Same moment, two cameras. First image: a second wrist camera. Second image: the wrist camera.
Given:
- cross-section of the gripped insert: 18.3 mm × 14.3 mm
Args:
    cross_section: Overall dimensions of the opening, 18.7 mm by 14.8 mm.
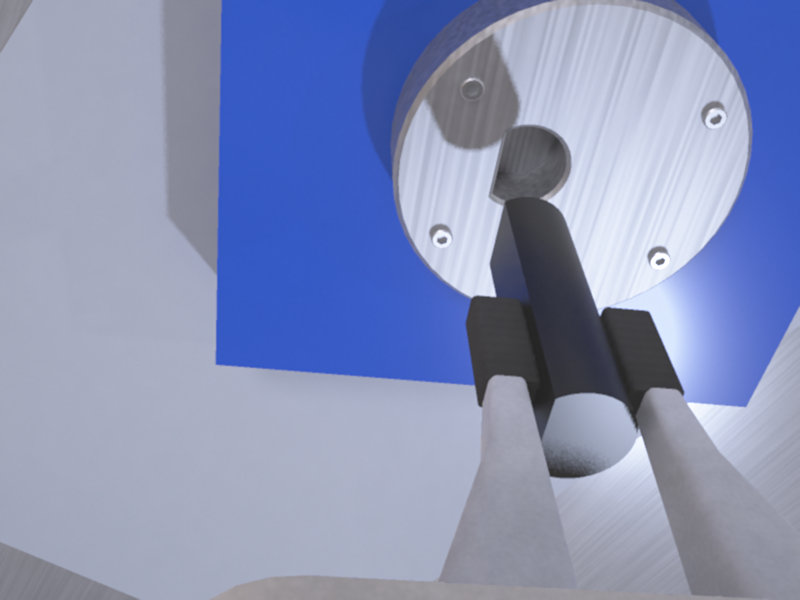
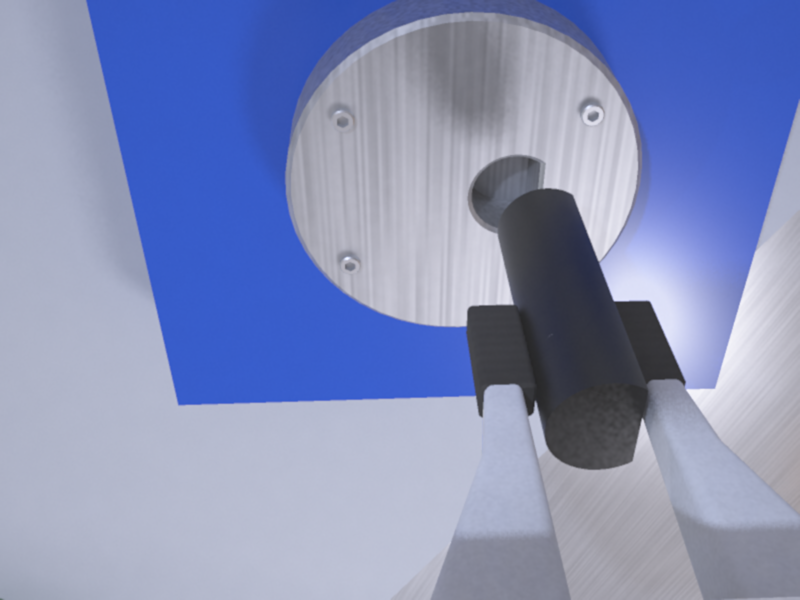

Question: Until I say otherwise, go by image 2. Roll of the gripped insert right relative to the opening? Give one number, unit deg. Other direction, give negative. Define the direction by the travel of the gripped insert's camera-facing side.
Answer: -0.1

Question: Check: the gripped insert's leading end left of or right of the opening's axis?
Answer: Right

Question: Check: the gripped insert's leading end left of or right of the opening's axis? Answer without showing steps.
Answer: Right

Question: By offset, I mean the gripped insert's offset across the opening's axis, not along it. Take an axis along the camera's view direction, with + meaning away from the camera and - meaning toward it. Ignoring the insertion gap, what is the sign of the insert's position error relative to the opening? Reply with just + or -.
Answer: -
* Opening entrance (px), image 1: [524, 167]
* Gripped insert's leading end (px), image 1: [522, 236]
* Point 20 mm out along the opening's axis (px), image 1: [539, 216]
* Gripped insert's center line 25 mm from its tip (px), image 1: [543, 313]
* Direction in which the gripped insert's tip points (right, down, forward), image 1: [-0.04, -0.61, 0.80]
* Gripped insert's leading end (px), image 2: [542, 228]
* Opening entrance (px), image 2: [513, 196]
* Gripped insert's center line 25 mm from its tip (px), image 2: [566, 304]
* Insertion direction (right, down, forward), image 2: [-0.04, -0.61, 0.80]
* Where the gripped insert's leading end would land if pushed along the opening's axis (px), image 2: [527, 177]
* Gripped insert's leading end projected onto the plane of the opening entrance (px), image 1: [508, 185]

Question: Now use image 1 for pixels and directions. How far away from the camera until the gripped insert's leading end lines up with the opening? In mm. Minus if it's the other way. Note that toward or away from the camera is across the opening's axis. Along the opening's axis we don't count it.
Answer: -3

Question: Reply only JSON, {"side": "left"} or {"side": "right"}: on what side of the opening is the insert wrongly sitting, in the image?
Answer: {"side": "left"}
